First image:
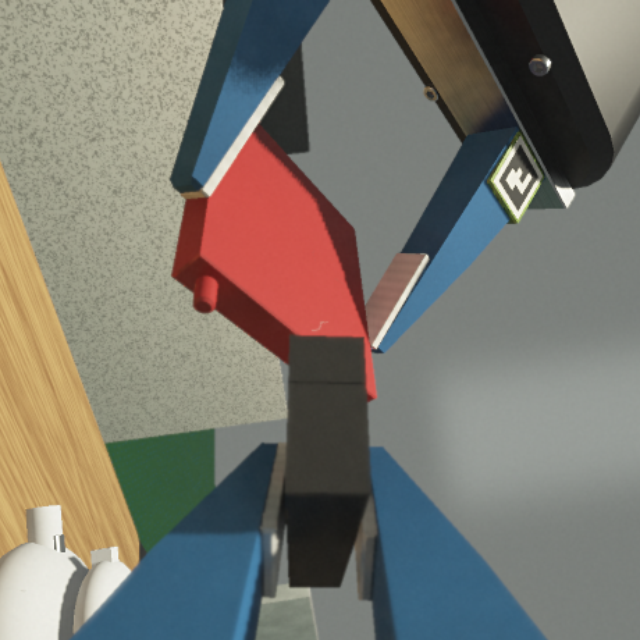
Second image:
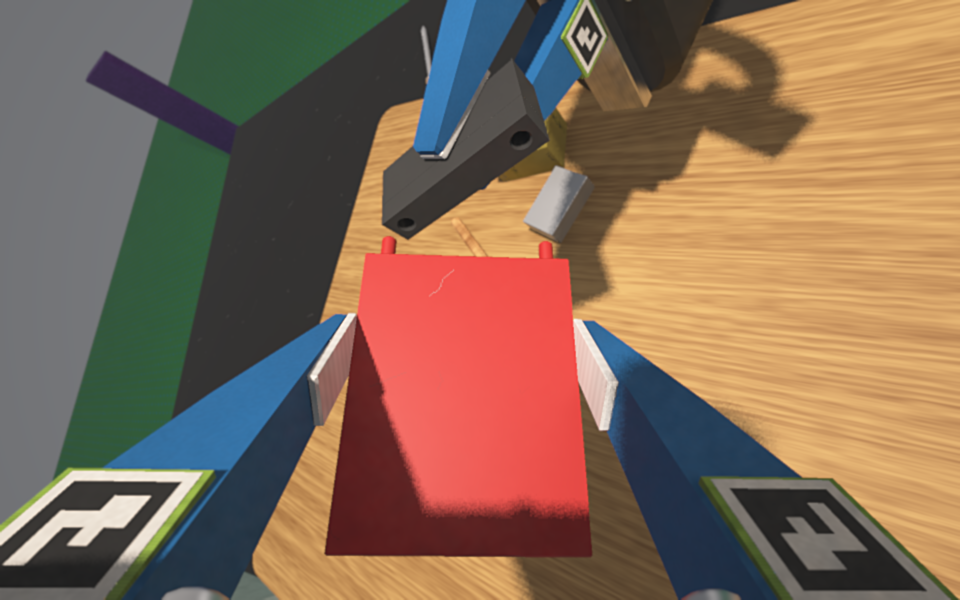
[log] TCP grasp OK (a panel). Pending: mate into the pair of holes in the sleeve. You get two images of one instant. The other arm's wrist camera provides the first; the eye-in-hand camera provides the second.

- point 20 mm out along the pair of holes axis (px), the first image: x=319, y=334

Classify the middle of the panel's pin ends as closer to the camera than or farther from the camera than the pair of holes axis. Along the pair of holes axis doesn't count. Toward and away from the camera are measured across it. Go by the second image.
farther
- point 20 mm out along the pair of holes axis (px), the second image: x=464, y=241
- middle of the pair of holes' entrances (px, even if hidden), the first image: x=319, y=423
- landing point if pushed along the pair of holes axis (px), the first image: x=285, y=432
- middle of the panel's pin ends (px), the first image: x=287, y=370
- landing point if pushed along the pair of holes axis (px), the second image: x=463, y=204
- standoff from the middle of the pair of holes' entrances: 14 mm

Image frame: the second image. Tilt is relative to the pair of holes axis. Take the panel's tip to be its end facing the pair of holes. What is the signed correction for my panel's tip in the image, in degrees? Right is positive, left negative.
-7°

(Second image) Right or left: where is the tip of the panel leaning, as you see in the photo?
right
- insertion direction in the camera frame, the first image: [0.01, 0.88, -0.47]
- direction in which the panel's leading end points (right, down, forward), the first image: [0.05, 0.78, -0.62]

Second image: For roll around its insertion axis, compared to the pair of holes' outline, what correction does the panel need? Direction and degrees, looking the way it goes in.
Counterclockwise 42°

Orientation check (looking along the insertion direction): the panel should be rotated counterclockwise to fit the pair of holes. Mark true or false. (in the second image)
True
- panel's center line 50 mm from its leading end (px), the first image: x=286, y=225
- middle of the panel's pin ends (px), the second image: x=468, y=241
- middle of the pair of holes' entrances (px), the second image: x=458, y=186

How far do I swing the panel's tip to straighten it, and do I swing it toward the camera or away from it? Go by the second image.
8°, away from the camera

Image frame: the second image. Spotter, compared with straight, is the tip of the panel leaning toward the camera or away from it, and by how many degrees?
Toward the camera, 8°

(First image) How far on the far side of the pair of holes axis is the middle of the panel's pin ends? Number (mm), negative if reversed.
4
